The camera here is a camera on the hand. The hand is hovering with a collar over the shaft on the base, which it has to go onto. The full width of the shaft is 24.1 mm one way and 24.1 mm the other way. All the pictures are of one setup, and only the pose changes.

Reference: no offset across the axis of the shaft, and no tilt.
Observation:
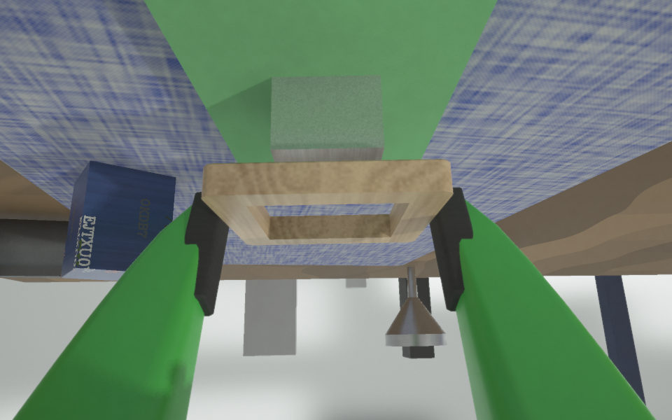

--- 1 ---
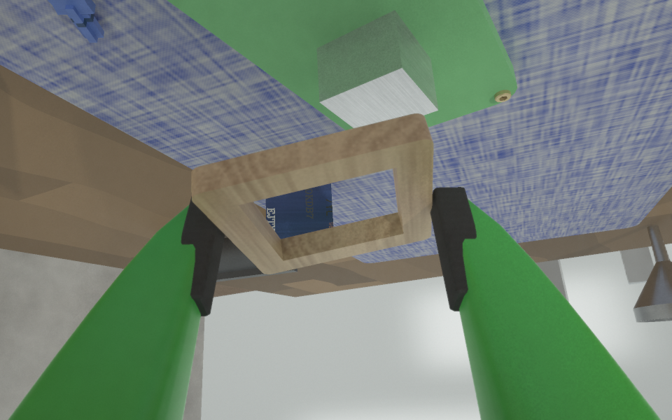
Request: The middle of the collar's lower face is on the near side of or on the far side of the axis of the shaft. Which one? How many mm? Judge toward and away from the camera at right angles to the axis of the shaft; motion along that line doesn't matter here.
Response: Near side, 10.5 mm
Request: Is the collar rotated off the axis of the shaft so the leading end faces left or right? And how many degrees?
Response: Left, 7°
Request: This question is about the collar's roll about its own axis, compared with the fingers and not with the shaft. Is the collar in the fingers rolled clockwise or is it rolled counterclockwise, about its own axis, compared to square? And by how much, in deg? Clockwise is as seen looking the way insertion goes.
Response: Counterclockwise, 10°
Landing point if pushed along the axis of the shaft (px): (321, 89)

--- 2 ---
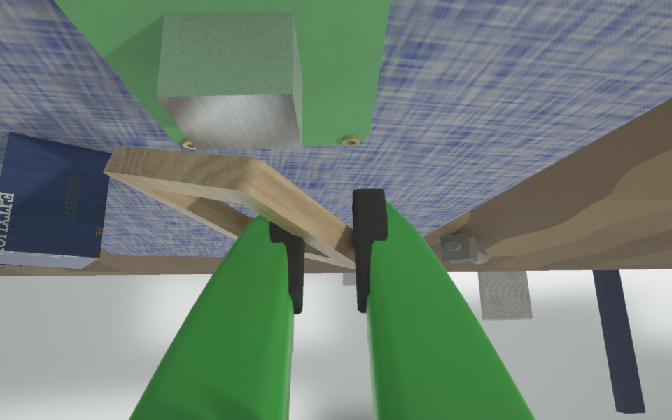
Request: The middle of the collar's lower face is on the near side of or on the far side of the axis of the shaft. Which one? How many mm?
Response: Far side, 16.3 mm
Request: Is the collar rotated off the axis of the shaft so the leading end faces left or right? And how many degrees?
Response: Right, 19°
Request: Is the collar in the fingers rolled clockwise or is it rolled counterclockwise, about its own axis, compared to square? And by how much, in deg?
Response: Counterclockwise, 31°
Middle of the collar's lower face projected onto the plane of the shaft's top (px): (252, 156)

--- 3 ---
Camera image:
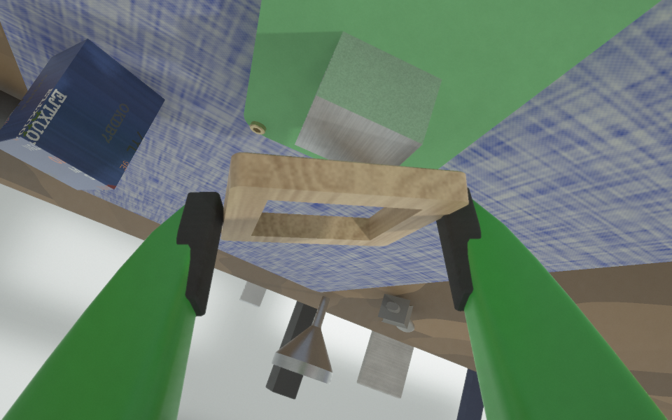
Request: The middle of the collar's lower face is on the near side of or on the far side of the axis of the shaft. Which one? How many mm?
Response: Far side, 6.3 mm
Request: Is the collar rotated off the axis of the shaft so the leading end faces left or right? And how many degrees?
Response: Left, 20°
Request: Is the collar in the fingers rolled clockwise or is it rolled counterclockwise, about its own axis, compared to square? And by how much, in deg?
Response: Clockwise, 16°
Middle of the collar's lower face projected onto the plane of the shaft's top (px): (343, 154)

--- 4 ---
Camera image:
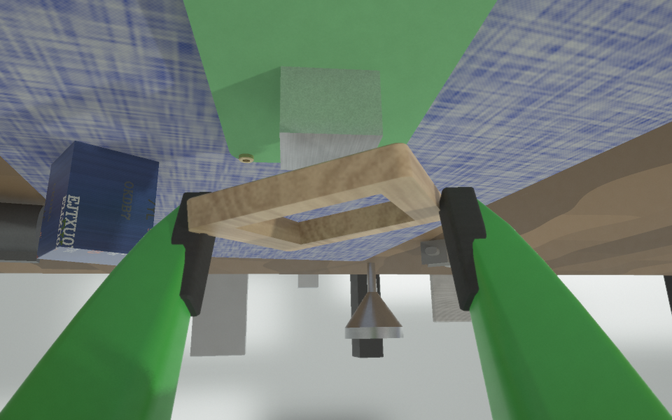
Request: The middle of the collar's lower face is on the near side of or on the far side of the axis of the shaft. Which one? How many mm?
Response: Near side, 7.8 mm
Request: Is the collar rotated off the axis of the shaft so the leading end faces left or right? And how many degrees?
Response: Left, 7°
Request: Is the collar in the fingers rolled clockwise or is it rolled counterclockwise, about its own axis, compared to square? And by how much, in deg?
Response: Counterclockwise, 21°
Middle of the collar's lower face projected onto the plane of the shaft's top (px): (328, 141)
